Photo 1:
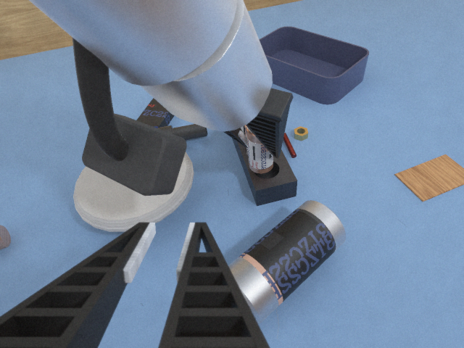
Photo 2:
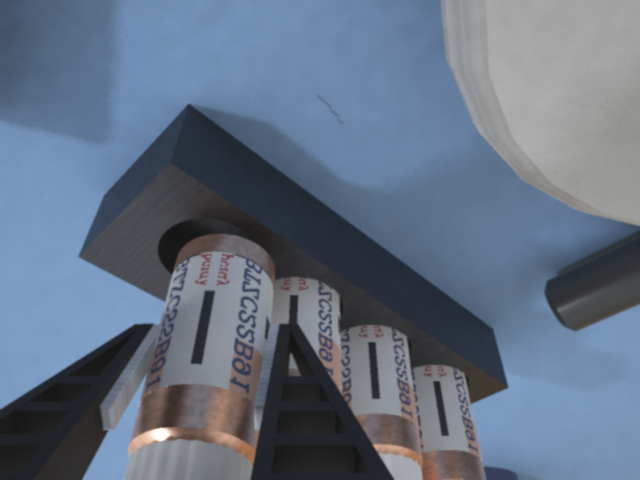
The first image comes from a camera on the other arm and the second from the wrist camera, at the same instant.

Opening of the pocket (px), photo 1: x=266, y=169
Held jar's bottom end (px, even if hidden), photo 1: x=261, y=165
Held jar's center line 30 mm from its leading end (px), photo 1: x=260, y=144
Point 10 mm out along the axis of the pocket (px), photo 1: x=266, y=162
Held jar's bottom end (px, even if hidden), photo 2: x=226, y=263
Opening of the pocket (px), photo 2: x=209, y=256
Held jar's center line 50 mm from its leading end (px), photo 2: x=194, y=453
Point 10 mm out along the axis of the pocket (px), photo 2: x=204, y=285
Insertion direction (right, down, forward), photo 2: [0.00, -0.71, 0.71]
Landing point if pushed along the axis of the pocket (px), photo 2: x=228, y=252
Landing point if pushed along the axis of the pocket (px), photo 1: x=261, y=168
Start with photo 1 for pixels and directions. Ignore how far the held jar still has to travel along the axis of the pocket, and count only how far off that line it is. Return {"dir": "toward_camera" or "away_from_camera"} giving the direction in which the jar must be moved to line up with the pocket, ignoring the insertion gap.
{"dir": "toward_camera"}
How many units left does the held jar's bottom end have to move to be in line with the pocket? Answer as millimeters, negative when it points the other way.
-5.1
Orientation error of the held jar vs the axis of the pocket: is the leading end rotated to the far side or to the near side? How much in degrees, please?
0 deg
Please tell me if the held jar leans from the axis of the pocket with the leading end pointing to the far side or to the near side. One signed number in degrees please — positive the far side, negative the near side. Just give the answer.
0
